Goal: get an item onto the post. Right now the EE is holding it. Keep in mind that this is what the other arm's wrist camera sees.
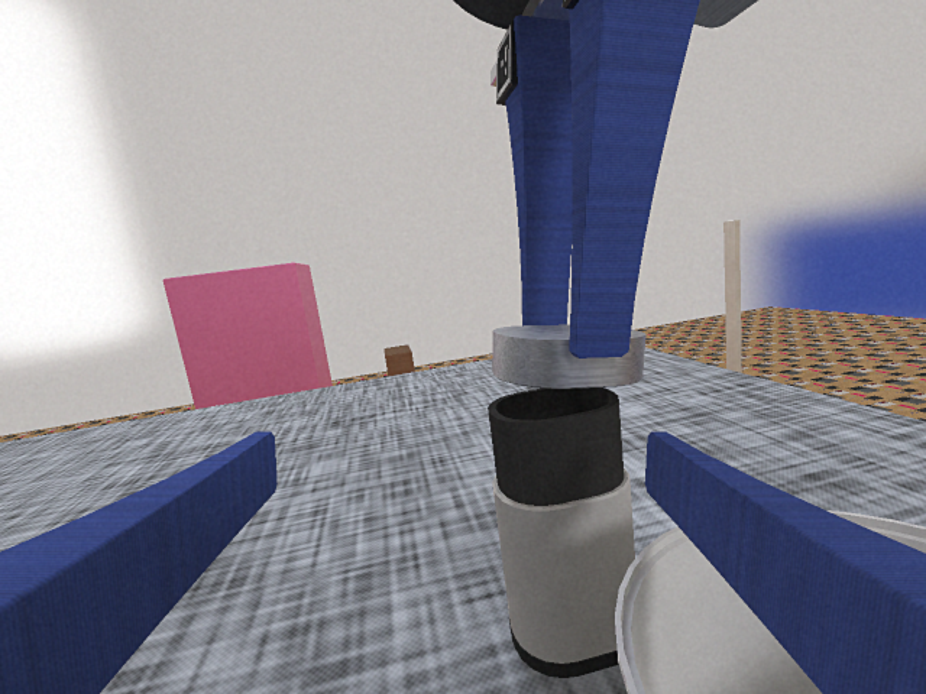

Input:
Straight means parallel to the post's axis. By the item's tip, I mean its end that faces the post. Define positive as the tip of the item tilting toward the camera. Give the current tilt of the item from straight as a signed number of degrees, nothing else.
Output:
2.8
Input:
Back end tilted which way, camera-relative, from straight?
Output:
Away from the camera.
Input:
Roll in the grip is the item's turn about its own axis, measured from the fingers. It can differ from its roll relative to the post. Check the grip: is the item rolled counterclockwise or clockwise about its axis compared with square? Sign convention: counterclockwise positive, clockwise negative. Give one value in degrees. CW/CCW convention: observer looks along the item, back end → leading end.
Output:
0.0
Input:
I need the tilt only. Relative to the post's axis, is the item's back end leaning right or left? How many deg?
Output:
right, 7.2 degrees
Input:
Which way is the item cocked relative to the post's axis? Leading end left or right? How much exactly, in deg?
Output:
left, 7.2 degrees
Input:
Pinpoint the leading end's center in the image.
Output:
x=565, y=374
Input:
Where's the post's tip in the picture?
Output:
x=551, y=401
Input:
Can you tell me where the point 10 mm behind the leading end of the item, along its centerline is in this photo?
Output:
x=566, y=339
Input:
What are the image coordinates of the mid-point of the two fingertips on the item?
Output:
x=567, y=345
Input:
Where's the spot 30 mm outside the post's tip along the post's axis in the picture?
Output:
x=541, y=297
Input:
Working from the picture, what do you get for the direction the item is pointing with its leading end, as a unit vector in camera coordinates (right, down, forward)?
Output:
[0.00, 0.99, 0.16]
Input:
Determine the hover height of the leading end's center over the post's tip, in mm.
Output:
7.4 mm
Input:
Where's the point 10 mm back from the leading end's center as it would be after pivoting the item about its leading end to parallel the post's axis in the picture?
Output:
x=562, y=339
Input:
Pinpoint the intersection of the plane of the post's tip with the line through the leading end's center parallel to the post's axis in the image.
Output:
x=567, y=398
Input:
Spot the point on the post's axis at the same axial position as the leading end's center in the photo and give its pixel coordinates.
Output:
x=549, y=376
